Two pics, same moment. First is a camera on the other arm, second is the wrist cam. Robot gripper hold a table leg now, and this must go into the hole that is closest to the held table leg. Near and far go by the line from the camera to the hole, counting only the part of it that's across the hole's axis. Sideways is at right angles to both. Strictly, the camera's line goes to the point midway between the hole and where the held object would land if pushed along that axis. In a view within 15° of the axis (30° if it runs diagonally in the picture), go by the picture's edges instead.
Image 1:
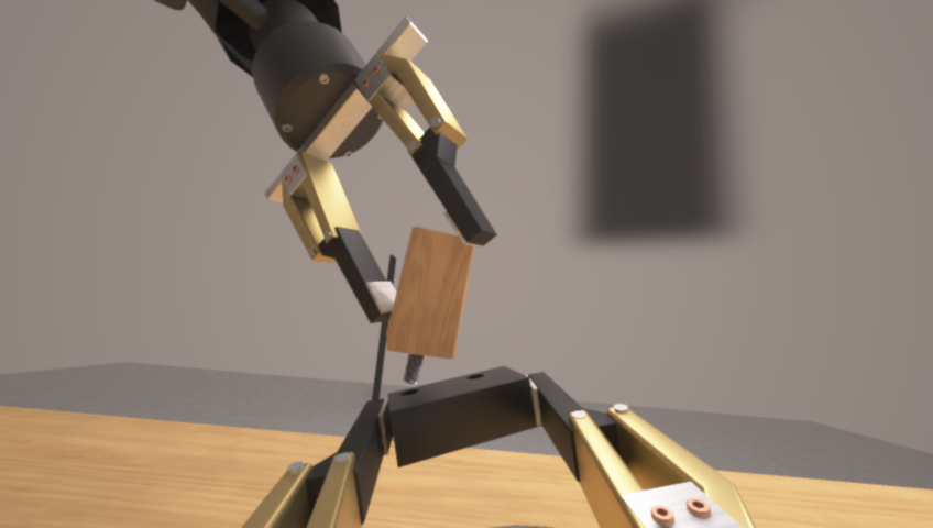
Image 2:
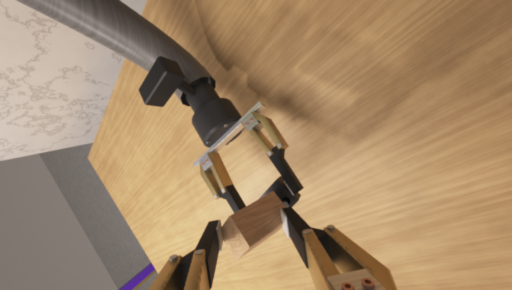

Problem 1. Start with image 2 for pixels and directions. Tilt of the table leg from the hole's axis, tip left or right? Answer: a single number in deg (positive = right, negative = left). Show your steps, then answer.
Tip at (285, 204)
50 mm back along its center line: (253, 225)
If it were straight, that would be at (273, 224)
The difference has a component of 17.0 px left
At about 1.2 px/mm, that's 17.0 / 1.2 = 14.2 mm
Its tail end leans asin(14.2 / 50) = 16° that way, so its tip points right
Answer: 16
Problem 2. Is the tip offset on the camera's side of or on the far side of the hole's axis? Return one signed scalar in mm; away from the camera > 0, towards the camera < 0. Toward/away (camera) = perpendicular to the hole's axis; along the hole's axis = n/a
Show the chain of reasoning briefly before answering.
Image 2: tip at (285, 204), hole at (286, 201)
Image 1: tip at (410, 380), hole at (409, 392)
Let g be the gap along the axis, d the offset away from image 2's camera, and s the offset to the right in image 2
s ≈ 1.3 mm
In image 2 it looks 3.6 mm out along the axis: 0.37 g + 0.93 d - 0.01 s = 3.6
In image 1 it looks 5.3 mm out along the axis: 0.97 g + 0.06 d + 0.23 s = 5.3
Solving: g = 5.0 mm, d = 1.9 mm
Answer: 1.9
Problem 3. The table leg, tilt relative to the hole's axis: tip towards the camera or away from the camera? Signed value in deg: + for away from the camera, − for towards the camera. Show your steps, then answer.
Tip at (285, 204)
50 mm back along its center line: (253, 225)
If it were straight, that would be at (273, 224)
The difference has a component of 14.6 px away from the camera
At about 1.05 px/mm, that's 14.6 / 1.05 = 13.9 mm
Its tail end leans asin(13.9 / 50) = 16° that way, so its tip points towards the camera
Answer: -16
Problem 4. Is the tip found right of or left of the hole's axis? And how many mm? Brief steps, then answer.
Tip at (285, 204), hole at (286, 201)
Gap along the axis ≈ 5.0 mm
Pushed straight in, it lands at (286, 203)
Its miss has a component of 1.2 px right
Scale that way ≈ 0.94 px/mm
Offset = 1.2 / 0.94 = 1.3 mm
Answer: Right, 1.3 mm
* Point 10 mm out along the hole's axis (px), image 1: (406, 371)
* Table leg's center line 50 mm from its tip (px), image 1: (431, 282)
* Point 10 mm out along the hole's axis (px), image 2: (284, 204)
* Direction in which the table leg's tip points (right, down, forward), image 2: [0.68, -0.13, 0.72]
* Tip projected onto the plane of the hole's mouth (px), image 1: (412, 391)
